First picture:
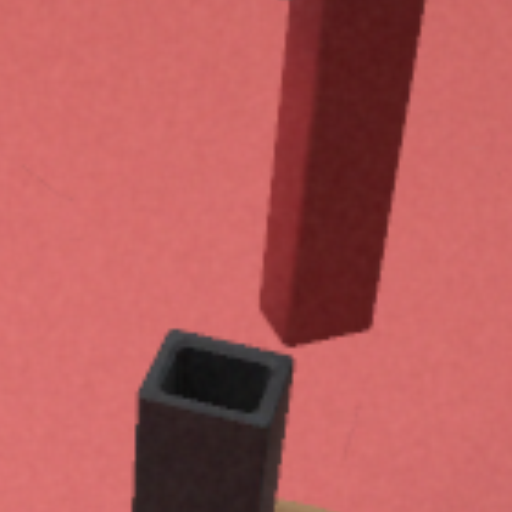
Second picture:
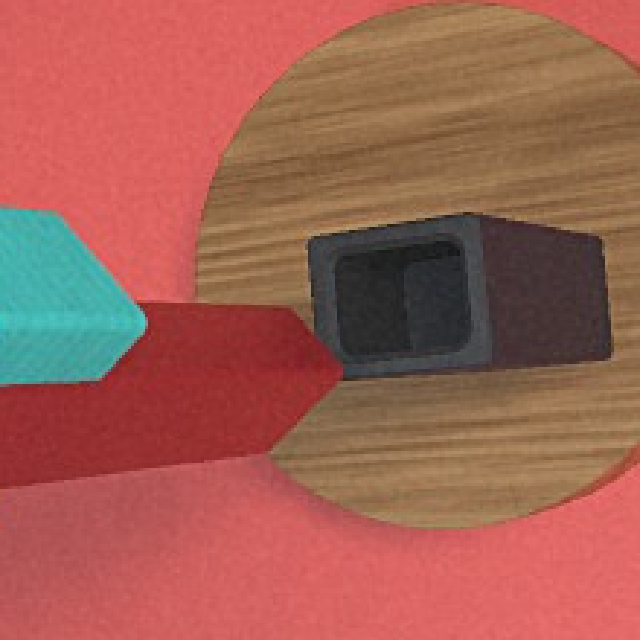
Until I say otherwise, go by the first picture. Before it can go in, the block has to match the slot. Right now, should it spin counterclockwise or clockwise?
clockwise

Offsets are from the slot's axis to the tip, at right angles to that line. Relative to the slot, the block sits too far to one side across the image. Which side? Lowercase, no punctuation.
right

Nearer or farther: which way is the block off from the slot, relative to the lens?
Farther
